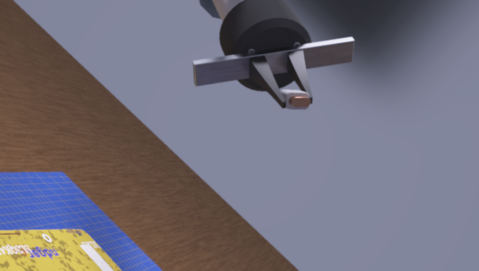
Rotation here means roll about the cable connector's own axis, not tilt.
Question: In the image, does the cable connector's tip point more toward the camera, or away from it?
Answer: toward

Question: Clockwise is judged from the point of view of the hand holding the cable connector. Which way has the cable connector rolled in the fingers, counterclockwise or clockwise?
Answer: counterclockwise
